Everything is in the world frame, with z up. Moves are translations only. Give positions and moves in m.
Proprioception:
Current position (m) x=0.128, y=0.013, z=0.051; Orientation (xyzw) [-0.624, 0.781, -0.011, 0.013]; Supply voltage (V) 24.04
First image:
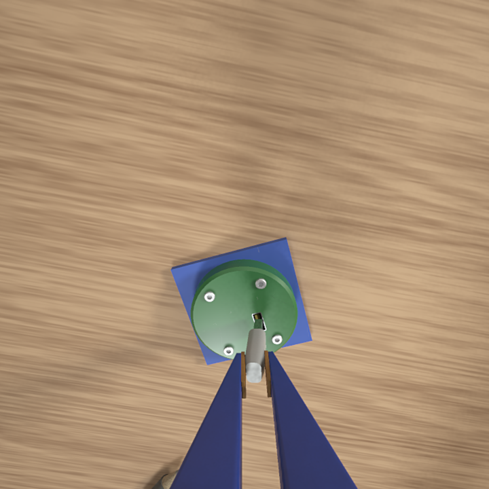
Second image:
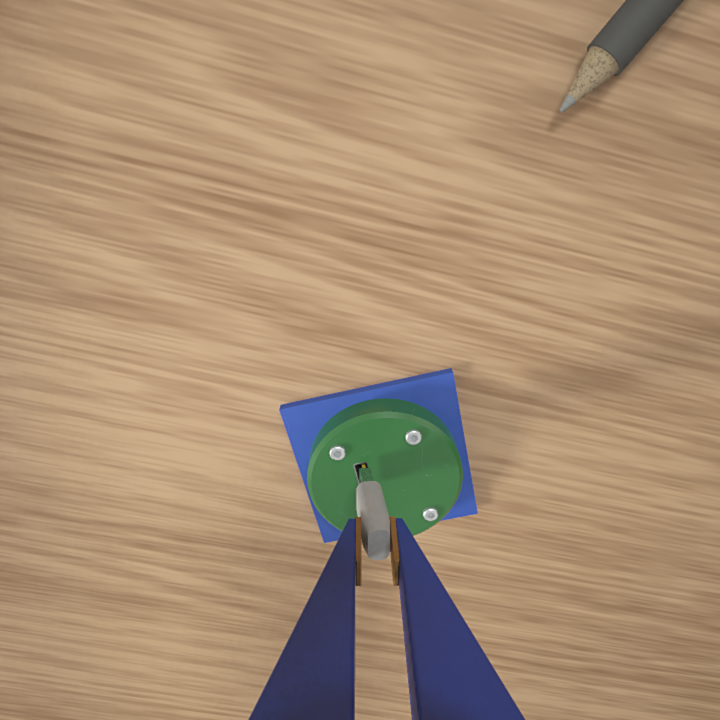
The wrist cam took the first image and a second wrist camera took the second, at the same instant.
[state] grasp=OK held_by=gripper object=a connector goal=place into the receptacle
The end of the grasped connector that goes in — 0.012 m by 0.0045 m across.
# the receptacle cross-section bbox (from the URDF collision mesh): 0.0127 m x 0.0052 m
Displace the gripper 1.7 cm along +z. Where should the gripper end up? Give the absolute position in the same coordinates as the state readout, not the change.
x=0.128, y=0.013, z=0.068
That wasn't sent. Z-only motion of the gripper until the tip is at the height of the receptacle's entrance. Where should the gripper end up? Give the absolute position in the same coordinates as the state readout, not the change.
x=0.128, y=0.013, z=0.047
